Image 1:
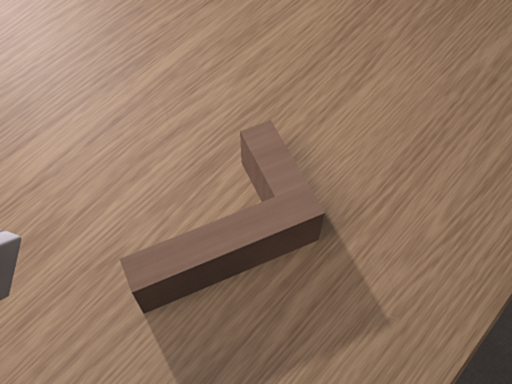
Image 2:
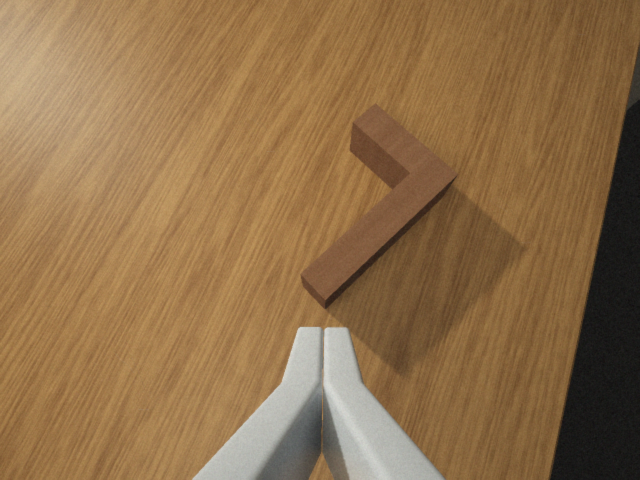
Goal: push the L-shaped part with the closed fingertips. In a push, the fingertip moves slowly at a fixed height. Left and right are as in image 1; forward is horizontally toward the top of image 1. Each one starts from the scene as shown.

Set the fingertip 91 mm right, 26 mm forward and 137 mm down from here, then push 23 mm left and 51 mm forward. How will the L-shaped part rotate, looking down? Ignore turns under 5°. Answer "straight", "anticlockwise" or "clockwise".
straight

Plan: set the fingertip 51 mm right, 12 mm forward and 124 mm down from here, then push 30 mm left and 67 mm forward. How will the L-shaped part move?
It slides, and turns clockwise by about 35° (seen from above).

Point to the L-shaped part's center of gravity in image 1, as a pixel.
(240, 224)

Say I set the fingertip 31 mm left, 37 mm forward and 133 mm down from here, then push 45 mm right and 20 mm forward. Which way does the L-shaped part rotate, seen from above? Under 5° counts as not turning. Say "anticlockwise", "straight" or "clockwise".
straight

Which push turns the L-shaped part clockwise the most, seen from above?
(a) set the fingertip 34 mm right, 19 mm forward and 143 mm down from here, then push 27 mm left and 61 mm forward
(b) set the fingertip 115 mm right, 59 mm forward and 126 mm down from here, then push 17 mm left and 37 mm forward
(a)

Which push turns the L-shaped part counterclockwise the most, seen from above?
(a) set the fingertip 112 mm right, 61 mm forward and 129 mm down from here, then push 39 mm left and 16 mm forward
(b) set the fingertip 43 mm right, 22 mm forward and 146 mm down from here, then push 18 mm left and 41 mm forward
(a)

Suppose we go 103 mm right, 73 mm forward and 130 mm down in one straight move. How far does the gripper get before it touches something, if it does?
About 166 mm
